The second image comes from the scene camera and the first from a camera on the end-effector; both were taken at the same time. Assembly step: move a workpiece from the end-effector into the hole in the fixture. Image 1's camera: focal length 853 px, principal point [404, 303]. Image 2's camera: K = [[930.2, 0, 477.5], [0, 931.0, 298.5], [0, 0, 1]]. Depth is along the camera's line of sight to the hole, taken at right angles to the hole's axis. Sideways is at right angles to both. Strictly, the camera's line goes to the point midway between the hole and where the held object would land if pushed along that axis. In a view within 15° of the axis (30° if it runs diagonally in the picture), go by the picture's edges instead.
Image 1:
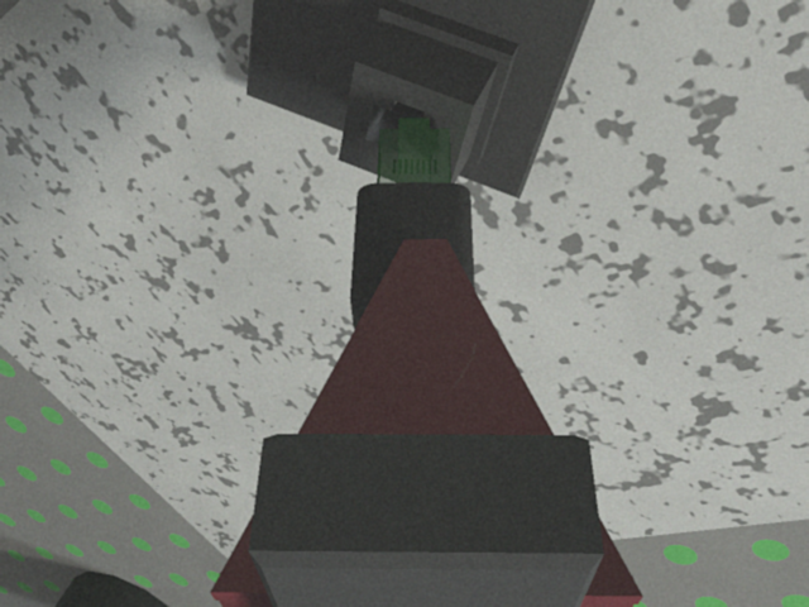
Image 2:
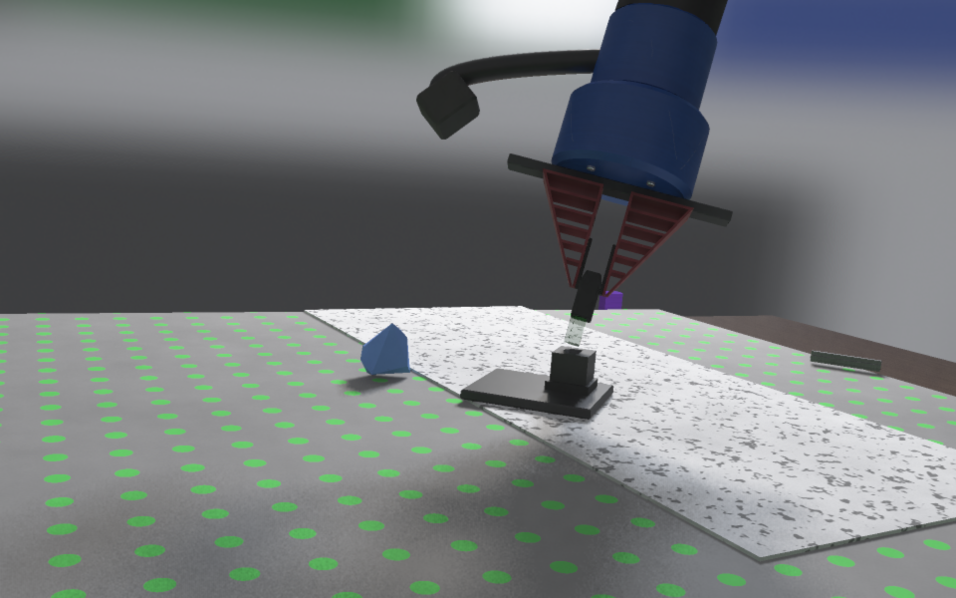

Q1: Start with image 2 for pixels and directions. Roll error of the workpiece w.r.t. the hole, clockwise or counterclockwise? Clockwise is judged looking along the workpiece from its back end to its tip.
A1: counterclockwise

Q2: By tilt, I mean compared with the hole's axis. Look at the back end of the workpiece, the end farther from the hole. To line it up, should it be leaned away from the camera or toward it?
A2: Toward it

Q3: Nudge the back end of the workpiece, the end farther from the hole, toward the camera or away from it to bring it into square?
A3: Toward the camera

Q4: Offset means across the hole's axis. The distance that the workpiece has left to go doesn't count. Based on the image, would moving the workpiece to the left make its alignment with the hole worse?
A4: Yes

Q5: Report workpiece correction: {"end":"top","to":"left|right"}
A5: {"end":"top","to":"left"}

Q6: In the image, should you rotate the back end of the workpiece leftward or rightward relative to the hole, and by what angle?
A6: Leftward, 11°

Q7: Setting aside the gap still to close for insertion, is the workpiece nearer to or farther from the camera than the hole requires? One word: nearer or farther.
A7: farther
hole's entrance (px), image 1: [402, 134]
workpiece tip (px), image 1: [414, 142]
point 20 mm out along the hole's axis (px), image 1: [359, 198]
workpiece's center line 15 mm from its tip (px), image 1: [414, 208]
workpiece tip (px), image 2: [573, 344]
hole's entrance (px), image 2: [574, 351]
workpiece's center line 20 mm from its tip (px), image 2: [583, 310]
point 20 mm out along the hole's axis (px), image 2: [577, 315]
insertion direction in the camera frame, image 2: [-0.07, 0.99, 0.15]
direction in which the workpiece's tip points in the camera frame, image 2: [-0.29, 0.95, -0.14]
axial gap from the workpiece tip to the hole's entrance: 3.3 mm
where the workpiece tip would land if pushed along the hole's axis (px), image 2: [572, 349]
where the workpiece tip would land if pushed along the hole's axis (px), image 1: [420, 133]
